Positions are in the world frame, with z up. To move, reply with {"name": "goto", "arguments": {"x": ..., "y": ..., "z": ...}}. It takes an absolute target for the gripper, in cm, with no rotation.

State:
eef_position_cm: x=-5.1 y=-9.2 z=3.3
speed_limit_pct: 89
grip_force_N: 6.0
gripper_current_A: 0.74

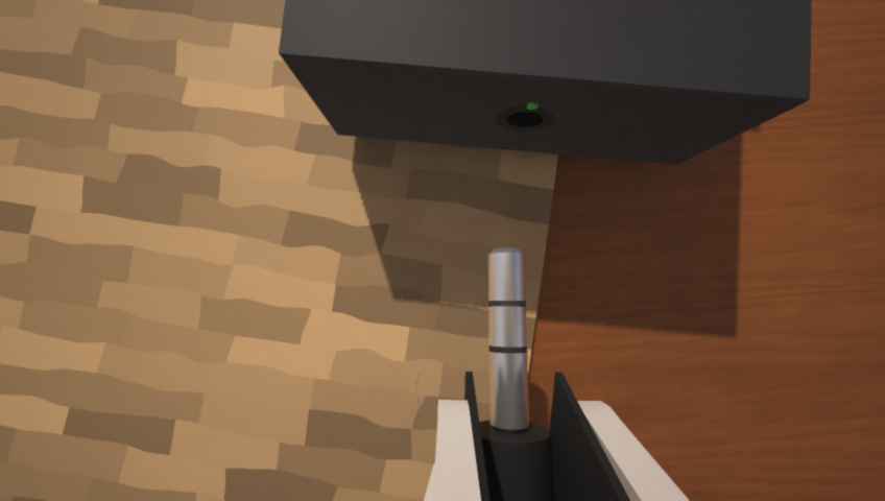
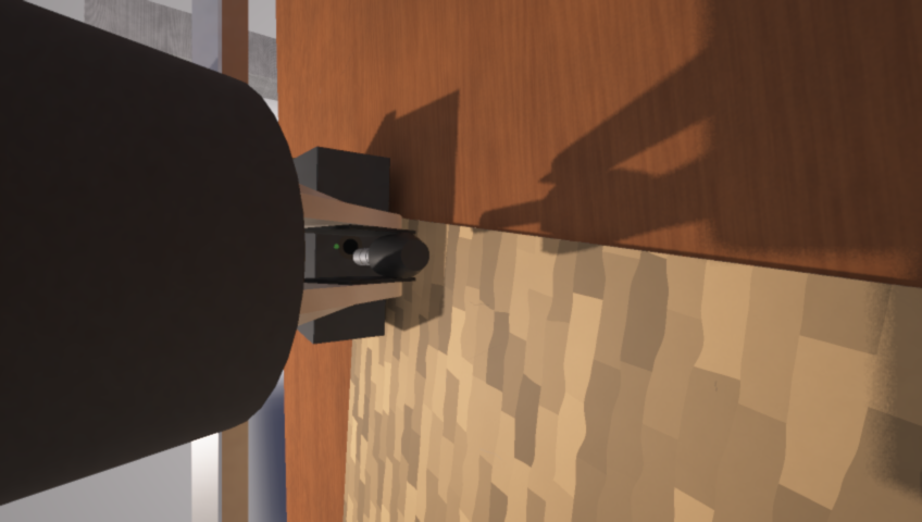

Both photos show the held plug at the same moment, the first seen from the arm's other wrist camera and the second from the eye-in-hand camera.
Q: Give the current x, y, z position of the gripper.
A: x=-5.1 y=-9.2 z=3.3
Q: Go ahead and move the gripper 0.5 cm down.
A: {"name": "goto", "arguments": {"x": -5.1, "y": -9.2, "z": 2.8}}
